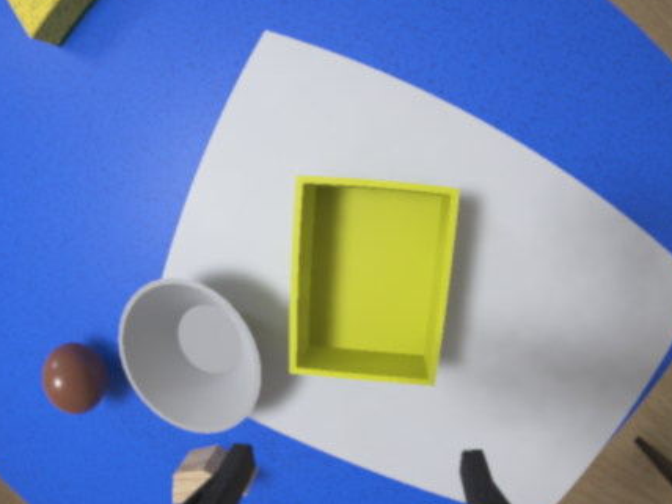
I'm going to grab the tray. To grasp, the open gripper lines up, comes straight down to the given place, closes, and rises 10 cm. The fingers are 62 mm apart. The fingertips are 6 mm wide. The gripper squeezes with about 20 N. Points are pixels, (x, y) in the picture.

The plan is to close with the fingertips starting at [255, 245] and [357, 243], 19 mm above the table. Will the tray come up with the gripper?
Yes
